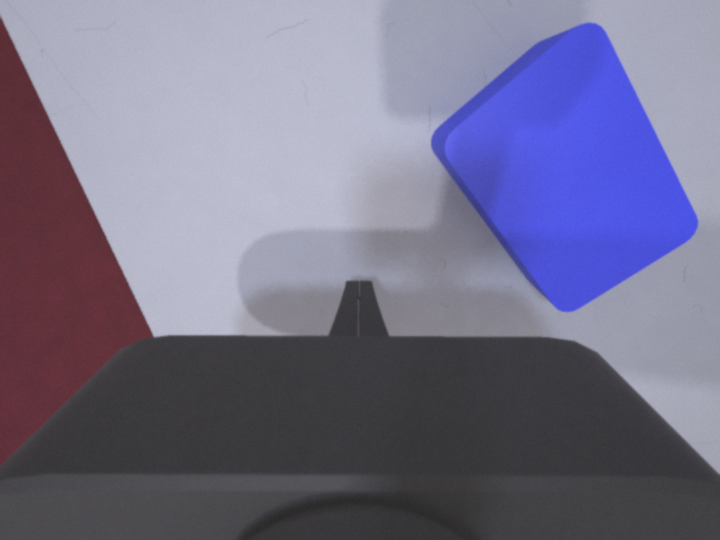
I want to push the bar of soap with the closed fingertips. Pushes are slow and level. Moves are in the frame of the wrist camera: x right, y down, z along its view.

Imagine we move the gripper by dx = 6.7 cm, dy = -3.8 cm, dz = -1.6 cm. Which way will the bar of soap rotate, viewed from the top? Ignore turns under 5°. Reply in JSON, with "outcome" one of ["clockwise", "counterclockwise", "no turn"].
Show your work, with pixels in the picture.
The push goes from (359, 296) to (541, 196).
In the picture, it goes mostly right.
The center of mass is at (557, 183).
The push's line passes through the center of mass.
Pushing right, through the center of mass, slides it with almost no turn.
Answer: {"outcome": "no turn"}
